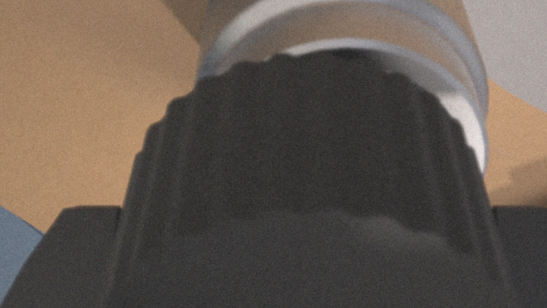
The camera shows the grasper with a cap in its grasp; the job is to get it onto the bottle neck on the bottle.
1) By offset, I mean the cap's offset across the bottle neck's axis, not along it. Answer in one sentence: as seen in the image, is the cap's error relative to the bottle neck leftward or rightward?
Its error is leftward.

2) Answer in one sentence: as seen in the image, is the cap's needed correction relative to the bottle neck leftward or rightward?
Its needed correction is rightward.

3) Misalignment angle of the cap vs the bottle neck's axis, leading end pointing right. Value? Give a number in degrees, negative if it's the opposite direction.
0.0

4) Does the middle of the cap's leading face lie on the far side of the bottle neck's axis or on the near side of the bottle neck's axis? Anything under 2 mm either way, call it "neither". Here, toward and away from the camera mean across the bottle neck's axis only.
neither

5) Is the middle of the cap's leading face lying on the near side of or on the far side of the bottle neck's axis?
Near side

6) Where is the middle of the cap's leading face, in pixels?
x=305, y=201

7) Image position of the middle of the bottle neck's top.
x=344, y=166

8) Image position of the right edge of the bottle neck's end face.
x=483, y=161

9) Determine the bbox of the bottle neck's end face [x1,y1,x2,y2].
[205, 48, 484, 267]

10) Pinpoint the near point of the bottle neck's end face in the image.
x=340, y=47

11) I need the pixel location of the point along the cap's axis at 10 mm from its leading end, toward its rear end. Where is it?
x=306, y=252

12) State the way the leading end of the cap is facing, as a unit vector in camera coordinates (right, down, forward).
[0.00, -0.53, 0.85]

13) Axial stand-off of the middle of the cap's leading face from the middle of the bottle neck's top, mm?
8.6 mm

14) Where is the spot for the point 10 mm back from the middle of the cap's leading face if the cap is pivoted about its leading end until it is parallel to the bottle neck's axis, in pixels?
x=306, y=252

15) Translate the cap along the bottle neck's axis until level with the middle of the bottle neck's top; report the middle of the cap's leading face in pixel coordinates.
x=305, y=162

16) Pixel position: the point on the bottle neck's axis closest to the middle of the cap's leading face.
x=347, y=205
